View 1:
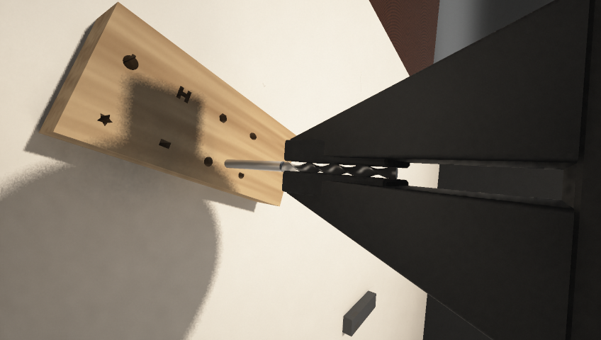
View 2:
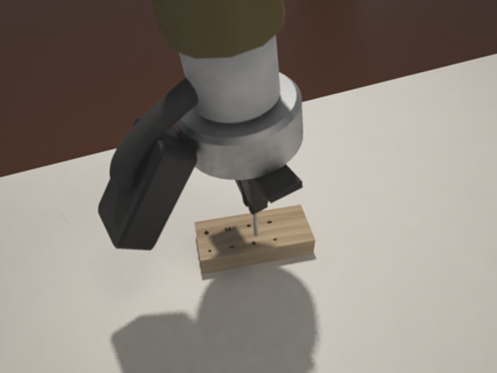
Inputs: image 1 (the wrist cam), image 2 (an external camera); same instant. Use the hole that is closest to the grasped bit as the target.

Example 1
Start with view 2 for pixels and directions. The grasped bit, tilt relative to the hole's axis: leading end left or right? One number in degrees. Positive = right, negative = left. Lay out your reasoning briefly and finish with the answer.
Leading end at (256, 235)
20 mm back along its center line: (255, 217)
If it were straight, that would be at (255, 217)
The difference has a component of 0.7 px left
At about 1.39 px/mm, that's 0.7 / 1.39 = 0.5 mm
Its rear end leans asin(0.5 / 20) = 1° that way, so its leading end points right
Answer: 1
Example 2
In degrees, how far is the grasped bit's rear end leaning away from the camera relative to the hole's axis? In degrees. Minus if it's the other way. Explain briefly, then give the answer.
If it were straight, the grasped bit would be seen about 40° from end-on
It's seen about 40° from end-on
Its rear end leans 40 - 40 = 0°
Answer: 0
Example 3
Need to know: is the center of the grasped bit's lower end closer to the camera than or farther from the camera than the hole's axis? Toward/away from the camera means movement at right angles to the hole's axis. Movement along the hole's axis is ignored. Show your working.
View 2: leading end at (256, 235), hole at (253, 243)
View 1: leading end at (227, 163), hole at (208, 161)
Let g be the gap along the axis, d the offset away from view 2's camera, and s the offset to the right in view 2
s ≈ 2.0 mm
In view 2 it looks 5.9 mm out along the axis: 0.63 g + 0.78 d = 5.9
In view 1 it looks 0.1 mm across the axis (down is positive): -0.89 d + 0.46 s = 0.1
Solving: g = 8.2 mm, d = 0.9 mm
Answer: Farther
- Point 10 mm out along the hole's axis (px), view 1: (225, 163)
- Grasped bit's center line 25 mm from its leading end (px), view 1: (279, 166)
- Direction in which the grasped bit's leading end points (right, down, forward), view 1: [-0.80, -0.04, 0.60]
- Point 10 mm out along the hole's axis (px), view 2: (253, 234)
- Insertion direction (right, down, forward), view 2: [0.02, 0.72, 0.69]
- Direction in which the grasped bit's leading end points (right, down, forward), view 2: [0.05, 0.73, 0.69]
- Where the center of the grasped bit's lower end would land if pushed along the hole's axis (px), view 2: (256, 242)
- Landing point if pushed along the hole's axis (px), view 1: (213, 162)
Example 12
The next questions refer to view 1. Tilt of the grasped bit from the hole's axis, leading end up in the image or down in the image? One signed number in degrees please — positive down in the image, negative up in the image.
1
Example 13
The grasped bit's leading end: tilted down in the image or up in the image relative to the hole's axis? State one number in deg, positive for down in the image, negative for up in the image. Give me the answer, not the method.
1
